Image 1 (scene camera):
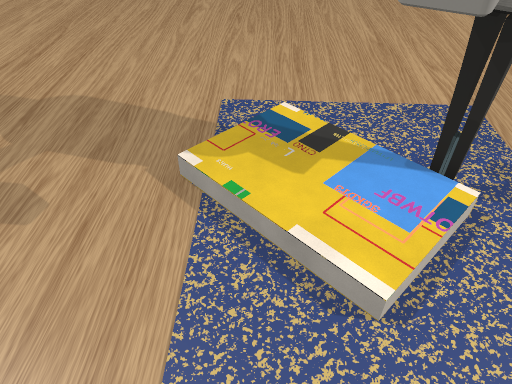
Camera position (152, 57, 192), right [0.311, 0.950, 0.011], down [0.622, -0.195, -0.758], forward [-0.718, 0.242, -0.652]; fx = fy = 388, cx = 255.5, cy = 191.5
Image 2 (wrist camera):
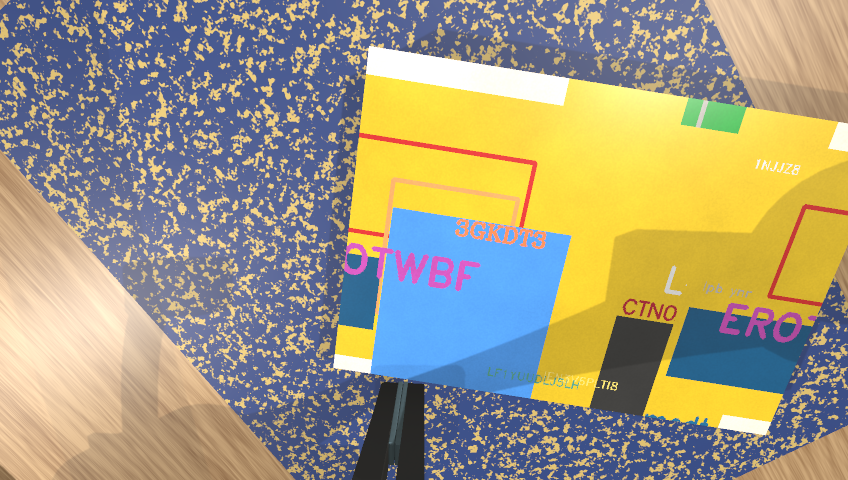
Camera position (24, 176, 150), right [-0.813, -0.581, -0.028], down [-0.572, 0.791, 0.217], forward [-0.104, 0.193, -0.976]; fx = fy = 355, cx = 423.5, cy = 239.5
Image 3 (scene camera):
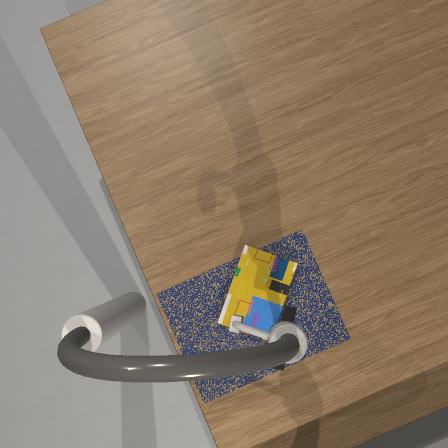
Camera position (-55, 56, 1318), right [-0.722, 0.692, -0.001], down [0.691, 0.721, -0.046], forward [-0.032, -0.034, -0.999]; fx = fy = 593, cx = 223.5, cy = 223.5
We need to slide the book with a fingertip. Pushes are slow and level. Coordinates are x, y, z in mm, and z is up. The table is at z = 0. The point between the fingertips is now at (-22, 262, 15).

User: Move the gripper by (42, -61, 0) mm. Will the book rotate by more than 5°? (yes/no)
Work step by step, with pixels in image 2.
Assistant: The push goes from (403, 390) to (402, 220).
In image 2, it goes mostly up.
The center of mass is at (577, 254). Projected to the push's height, it's at (582, 257).
The push's line passes left of the center of mass.
Pushing up, left of the center of mass, turns it clockwise.
Answer: yes

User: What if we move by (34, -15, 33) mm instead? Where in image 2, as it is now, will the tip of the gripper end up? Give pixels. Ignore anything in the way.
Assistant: (335, 364)

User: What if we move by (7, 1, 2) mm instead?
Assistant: (386, 386)
